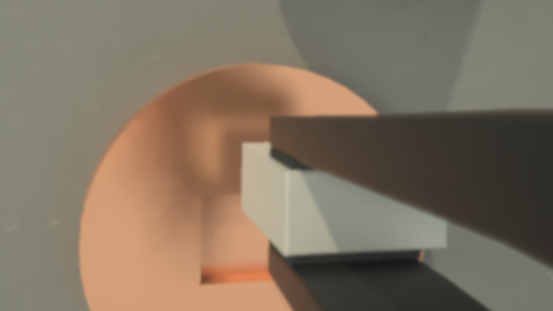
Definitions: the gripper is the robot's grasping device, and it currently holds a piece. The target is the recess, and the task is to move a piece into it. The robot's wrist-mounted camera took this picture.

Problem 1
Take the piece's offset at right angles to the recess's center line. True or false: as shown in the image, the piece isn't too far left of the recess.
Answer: True

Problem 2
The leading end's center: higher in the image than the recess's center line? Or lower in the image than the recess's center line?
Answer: Higher
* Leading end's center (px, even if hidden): [306, 174]
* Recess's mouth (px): [275, 236]
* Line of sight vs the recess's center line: 19.0°
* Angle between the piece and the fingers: 0.1°
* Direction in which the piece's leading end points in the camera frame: [-0.23, -0.01, 0.97]
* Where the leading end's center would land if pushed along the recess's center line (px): [290, 164]
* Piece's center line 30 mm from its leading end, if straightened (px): [352, 201]
